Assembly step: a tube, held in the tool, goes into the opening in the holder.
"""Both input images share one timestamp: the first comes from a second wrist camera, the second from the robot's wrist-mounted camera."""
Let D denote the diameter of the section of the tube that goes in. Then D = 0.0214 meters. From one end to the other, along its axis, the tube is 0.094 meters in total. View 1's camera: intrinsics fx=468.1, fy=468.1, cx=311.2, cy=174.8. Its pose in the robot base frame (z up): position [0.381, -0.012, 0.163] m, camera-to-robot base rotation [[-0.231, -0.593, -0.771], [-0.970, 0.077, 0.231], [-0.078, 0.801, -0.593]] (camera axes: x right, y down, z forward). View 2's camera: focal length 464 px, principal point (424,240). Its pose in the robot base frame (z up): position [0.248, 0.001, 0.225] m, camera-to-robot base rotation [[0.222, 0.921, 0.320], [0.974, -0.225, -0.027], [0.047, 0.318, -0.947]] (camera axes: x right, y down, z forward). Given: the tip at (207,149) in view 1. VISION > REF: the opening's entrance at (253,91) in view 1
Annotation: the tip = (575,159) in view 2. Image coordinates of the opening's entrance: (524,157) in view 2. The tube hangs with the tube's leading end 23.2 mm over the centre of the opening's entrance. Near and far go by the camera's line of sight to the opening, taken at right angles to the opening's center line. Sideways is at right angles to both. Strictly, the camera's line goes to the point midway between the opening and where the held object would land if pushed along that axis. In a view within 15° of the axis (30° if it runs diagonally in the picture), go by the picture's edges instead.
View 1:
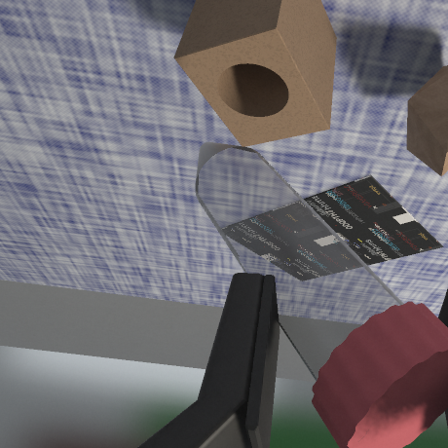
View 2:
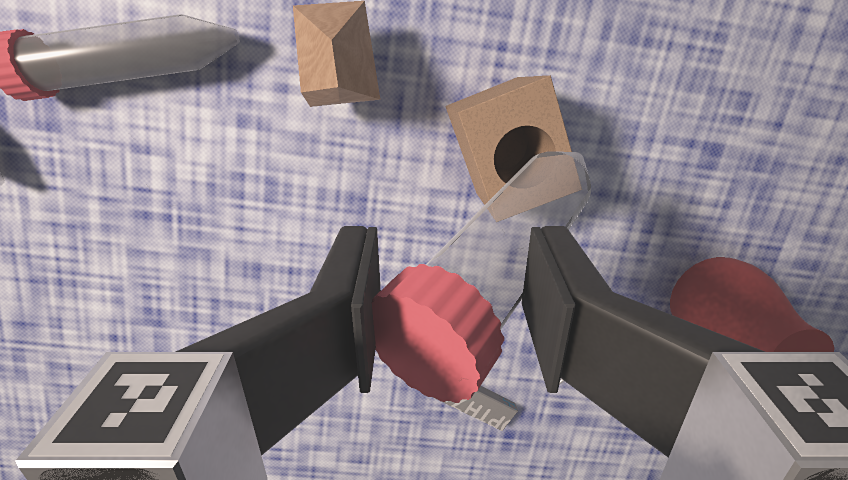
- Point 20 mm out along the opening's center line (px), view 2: (540,166)
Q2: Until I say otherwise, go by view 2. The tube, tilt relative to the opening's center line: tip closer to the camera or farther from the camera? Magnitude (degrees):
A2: Farther, 28 deg
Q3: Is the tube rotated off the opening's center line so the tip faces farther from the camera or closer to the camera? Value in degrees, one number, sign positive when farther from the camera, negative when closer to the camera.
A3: 28
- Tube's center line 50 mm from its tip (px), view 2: (512,236)
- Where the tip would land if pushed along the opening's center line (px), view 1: (222,96)
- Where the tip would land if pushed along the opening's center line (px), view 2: (553,150)
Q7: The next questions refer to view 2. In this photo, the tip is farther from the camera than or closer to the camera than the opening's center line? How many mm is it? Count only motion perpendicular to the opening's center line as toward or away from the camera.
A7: Farther, 8.5 mm
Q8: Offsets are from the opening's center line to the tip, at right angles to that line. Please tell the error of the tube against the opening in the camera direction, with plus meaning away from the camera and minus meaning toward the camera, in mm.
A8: +8.5 mm
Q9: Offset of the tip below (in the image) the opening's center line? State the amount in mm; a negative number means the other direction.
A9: -7.1
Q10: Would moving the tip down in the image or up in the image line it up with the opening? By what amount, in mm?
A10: Down, 7.1 mm
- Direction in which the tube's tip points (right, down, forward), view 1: [-0.52, -0.49, 0.70]
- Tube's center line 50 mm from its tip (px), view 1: (285,248)
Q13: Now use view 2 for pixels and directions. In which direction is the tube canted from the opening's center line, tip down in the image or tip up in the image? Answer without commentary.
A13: Up
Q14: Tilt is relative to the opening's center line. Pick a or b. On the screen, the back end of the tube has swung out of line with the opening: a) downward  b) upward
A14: a
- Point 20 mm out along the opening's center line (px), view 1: (243,137)
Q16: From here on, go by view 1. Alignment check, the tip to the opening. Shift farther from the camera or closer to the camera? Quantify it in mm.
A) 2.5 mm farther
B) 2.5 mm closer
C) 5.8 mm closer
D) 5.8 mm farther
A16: C
